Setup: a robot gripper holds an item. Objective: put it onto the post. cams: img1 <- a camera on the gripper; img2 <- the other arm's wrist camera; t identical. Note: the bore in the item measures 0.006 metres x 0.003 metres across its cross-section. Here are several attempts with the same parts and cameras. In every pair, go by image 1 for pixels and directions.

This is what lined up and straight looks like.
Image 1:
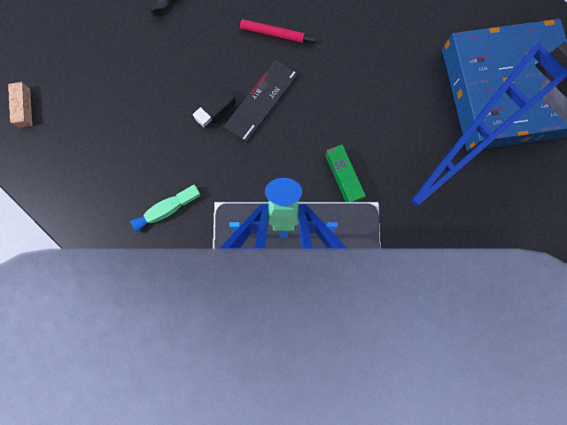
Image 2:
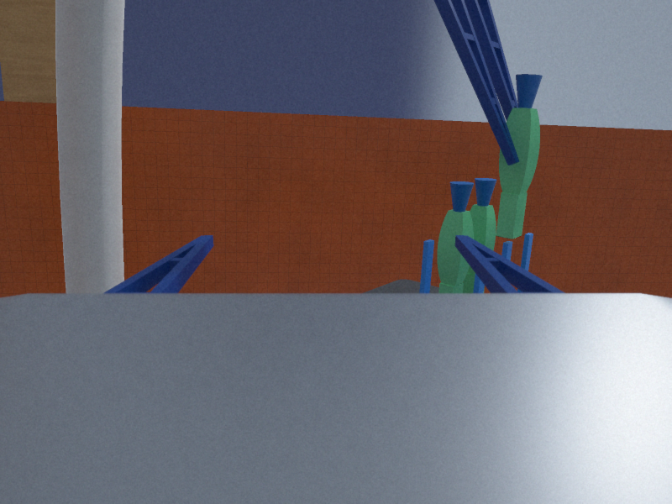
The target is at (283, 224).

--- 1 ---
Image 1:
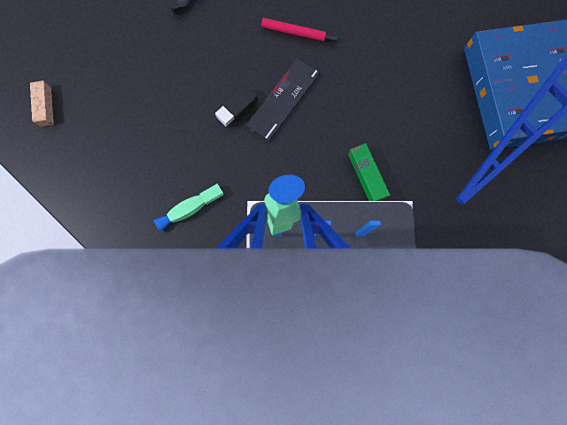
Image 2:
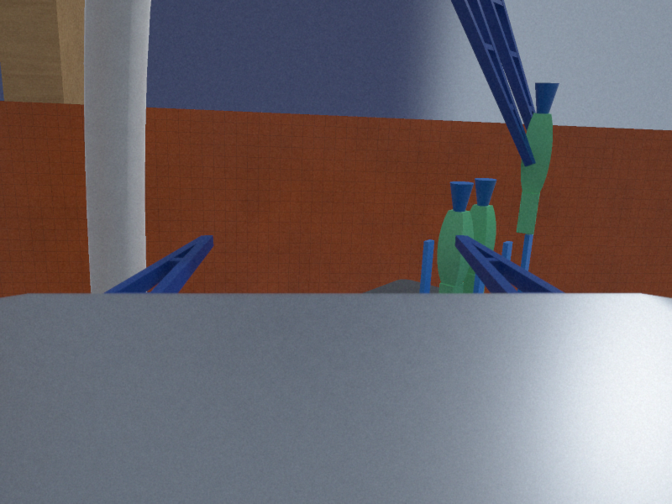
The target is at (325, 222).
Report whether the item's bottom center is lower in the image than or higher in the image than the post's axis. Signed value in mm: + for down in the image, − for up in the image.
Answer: 1.6

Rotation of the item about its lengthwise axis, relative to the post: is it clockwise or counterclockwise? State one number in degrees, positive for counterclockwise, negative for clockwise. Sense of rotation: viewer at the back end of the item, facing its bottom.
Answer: 18

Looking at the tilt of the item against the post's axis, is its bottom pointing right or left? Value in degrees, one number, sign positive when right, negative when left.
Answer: -3

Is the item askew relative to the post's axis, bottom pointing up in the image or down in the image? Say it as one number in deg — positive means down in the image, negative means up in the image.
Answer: 2

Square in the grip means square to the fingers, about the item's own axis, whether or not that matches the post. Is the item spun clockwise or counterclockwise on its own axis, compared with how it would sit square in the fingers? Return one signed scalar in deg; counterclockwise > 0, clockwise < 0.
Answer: 18

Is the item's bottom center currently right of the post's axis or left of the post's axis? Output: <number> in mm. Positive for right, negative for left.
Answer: -26.6

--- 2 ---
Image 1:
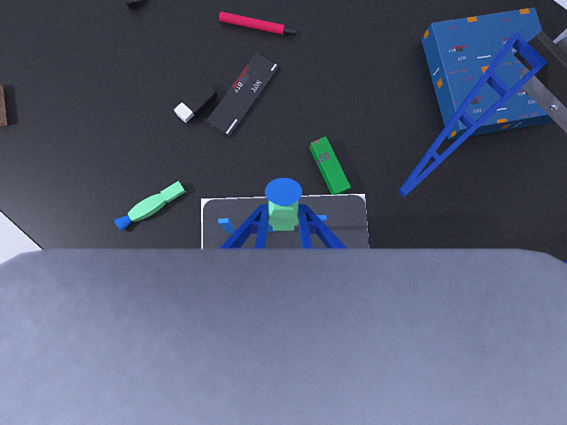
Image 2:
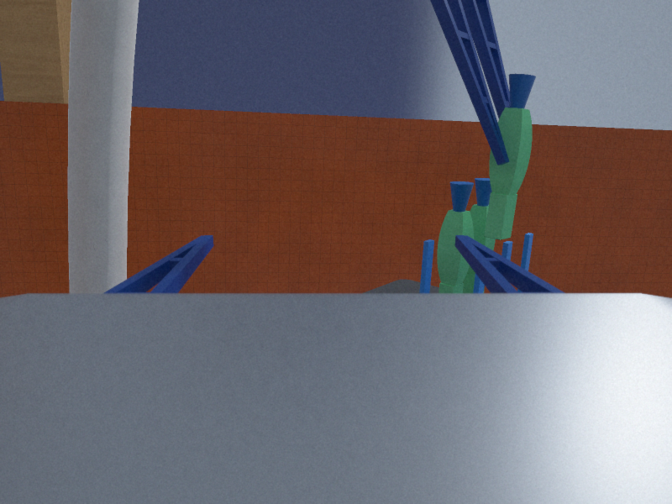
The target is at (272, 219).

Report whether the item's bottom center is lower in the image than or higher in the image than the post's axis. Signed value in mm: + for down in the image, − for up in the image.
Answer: 3.0

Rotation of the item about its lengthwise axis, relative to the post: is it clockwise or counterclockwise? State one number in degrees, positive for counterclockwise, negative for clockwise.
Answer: -2

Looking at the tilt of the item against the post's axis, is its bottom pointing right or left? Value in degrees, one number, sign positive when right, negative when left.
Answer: 2

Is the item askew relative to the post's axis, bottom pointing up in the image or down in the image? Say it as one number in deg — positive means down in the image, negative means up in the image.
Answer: 1

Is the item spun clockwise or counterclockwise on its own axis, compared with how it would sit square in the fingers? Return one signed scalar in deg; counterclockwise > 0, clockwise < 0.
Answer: 0

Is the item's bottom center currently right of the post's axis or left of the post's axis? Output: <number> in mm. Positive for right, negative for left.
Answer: 6.1

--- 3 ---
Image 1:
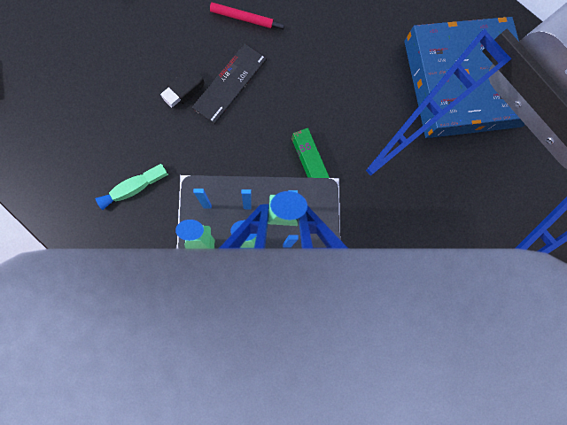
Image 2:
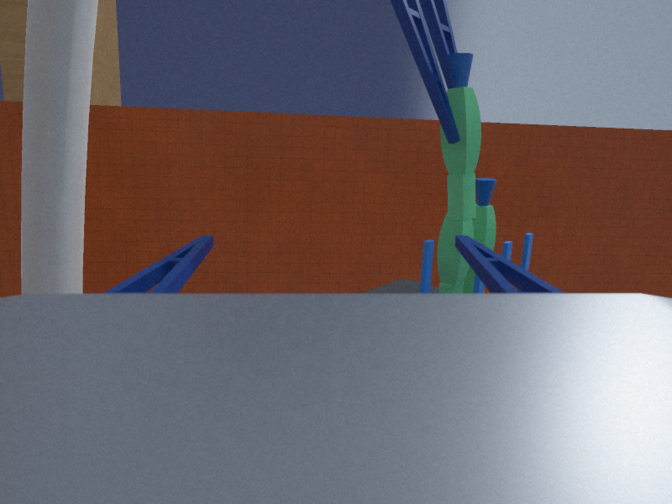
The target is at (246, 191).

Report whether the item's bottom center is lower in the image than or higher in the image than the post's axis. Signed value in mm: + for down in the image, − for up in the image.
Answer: 16.1

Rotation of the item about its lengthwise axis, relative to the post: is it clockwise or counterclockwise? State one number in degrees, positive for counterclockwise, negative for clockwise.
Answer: -3

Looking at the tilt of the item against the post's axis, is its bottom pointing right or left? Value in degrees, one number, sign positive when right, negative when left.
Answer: 1

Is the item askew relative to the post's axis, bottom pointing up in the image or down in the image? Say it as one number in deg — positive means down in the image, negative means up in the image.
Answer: -7

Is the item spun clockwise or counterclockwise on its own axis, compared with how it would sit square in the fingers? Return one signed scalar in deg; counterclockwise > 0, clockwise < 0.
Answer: -4

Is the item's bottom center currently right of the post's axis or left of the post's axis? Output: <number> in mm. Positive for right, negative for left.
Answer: 19.3
